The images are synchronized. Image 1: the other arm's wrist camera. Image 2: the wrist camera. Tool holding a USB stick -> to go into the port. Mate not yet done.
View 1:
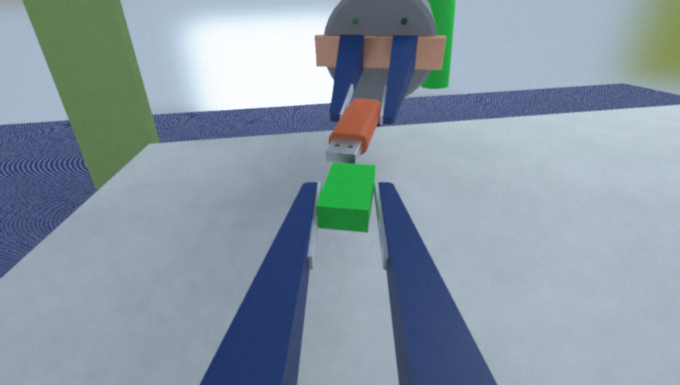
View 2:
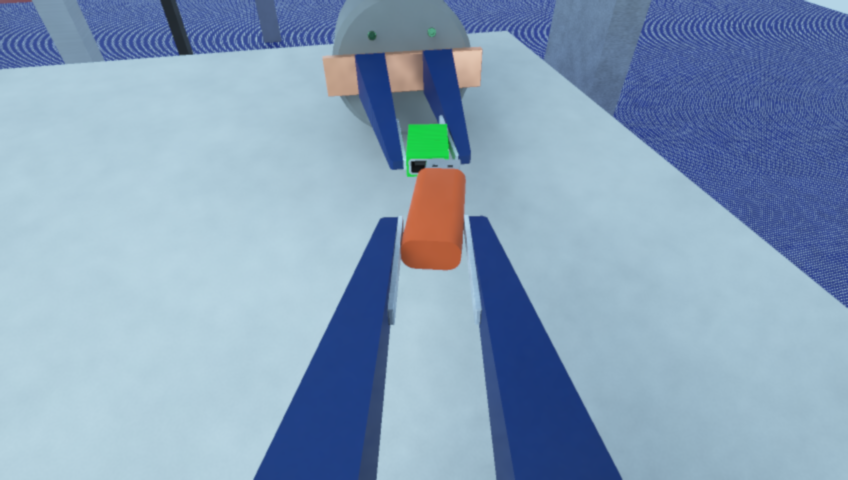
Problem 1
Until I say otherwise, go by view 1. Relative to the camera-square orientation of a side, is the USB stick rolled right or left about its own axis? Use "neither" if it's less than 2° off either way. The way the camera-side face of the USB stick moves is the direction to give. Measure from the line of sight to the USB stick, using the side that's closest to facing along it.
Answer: Left
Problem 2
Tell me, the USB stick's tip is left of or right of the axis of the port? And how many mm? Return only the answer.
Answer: 7 mm left
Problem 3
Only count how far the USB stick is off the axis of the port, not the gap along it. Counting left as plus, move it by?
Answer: -7 mm
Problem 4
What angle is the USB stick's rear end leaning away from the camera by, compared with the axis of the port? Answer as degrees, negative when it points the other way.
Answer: -3
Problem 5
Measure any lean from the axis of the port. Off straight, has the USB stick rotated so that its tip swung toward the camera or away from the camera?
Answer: Away from the camera
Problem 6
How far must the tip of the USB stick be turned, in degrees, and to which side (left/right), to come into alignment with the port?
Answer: 4 degrees, right
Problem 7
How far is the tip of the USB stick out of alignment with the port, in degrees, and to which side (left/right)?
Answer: 4 degrees, left
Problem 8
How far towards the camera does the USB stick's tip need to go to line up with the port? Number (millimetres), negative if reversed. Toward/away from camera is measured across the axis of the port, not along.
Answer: -2
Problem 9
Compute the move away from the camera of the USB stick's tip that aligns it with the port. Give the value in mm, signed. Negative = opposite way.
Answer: 2
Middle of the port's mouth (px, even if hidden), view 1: [353, 173]
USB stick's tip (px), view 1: [340, 158]
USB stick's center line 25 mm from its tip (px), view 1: [354, 131]
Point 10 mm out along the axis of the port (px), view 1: [356, 161]
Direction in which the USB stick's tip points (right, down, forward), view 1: [-0.24, 0.55, -0.80]
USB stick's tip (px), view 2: [443, 164]
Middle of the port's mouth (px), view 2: [427, 166]
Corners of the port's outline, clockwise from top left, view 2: [410, 160], [444, 160], [444, 172], [411, 172]
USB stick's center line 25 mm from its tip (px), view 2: [438, 200]
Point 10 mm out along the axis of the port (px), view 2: [427, 180]
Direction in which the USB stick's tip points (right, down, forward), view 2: [0.10, -0.58, 0.81]
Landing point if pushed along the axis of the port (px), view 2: [443, 157]
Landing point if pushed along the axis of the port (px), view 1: [338, 164]
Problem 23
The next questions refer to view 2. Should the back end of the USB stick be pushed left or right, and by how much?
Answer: Right, 5°
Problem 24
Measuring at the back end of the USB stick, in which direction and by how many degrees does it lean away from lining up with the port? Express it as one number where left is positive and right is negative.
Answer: +5°
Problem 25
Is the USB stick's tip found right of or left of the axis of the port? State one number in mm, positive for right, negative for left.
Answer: 6
